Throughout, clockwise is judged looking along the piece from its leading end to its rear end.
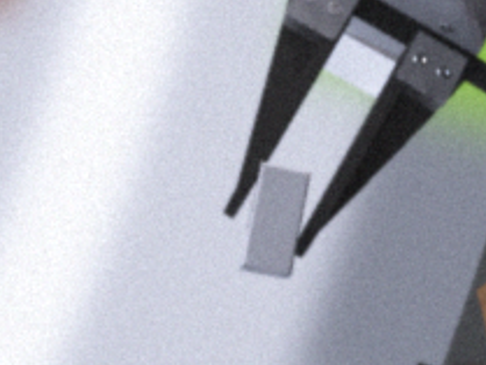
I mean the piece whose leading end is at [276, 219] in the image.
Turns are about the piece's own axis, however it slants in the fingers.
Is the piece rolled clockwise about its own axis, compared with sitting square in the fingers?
No
